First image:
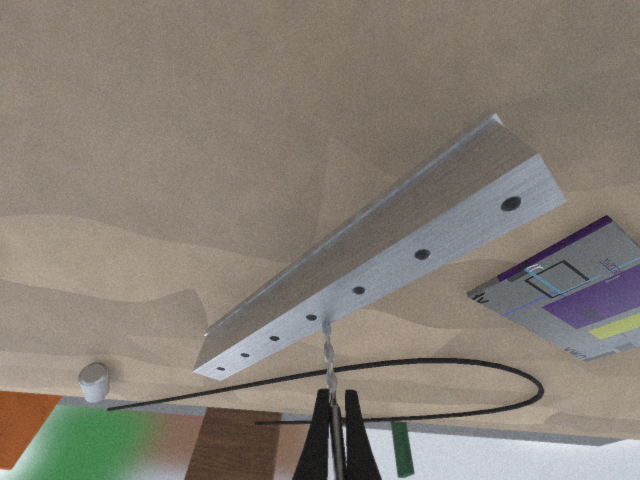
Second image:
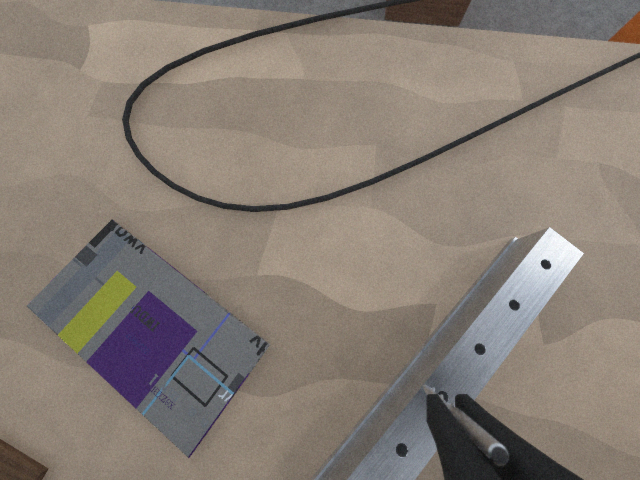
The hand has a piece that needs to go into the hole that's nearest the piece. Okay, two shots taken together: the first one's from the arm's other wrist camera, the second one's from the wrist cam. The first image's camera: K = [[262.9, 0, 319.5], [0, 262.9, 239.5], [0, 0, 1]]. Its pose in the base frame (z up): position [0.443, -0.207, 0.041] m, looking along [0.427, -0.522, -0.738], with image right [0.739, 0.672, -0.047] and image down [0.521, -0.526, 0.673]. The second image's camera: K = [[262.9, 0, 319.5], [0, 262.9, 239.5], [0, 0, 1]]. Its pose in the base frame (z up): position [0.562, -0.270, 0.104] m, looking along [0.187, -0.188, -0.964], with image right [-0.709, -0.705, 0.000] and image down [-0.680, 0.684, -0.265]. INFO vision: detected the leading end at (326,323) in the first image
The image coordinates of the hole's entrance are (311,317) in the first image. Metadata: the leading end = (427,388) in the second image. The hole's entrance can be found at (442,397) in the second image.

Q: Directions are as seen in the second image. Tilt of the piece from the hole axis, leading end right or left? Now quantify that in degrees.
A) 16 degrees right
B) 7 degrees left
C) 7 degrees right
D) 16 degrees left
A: C
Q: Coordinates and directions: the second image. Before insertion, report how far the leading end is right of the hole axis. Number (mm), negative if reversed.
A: -5.9
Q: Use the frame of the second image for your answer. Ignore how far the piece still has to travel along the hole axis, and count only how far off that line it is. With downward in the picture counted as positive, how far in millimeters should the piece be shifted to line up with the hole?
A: +3.4 mm
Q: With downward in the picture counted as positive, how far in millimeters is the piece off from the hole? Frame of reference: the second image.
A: -3.4 mm
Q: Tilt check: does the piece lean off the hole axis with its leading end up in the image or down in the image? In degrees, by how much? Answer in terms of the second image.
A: Down, 1 degree
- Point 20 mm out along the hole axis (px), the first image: (307,368)
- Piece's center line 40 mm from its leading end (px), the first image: (337,444)
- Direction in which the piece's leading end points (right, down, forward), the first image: [-0.07, -0.68, 0.73]
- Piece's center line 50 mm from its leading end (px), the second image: (488,444)
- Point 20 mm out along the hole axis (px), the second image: (469,416)
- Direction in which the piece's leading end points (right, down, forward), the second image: [0.12, 0.28, 0.95]
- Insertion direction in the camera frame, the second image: [0.00, 0.27, 0.96]
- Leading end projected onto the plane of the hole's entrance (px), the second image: (427,388)
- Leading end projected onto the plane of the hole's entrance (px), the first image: (326,322)
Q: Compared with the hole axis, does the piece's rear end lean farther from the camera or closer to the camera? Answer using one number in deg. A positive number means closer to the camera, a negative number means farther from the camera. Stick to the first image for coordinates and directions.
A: -1
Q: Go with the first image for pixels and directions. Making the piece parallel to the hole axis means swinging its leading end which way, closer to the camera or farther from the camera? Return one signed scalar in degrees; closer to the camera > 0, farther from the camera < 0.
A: -1
